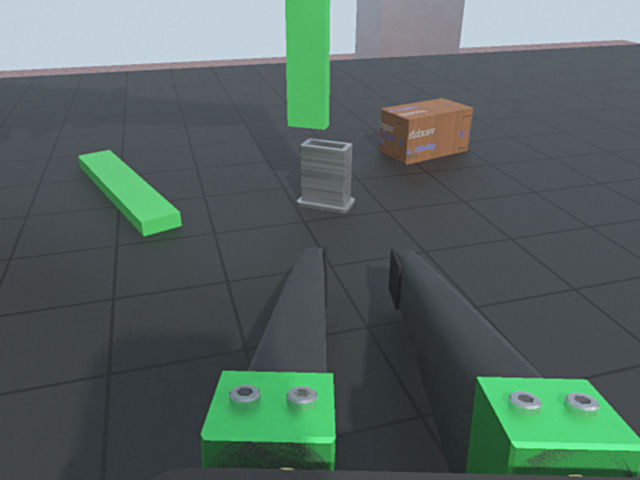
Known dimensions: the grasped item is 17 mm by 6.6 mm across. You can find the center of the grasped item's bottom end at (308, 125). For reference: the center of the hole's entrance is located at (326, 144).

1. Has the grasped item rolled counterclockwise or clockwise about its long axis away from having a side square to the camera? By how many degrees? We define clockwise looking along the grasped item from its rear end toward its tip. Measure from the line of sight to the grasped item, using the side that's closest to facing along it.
Clockwise, 18 degrees
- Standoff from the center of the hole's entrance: 8.8 mm

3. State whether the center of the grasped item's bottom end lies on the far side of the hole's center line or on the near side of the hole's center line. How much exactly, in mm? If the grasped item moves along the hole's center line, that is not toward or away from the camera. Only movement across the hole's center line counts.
Near side, 0.3 mm

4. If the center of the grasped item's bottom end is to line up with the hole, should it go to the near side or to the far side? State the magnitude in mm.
Far side, 0.3 mm
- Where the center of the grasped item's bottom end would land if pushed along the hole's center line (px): (308, 144)
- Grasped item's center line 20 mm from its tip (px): (308, 79)
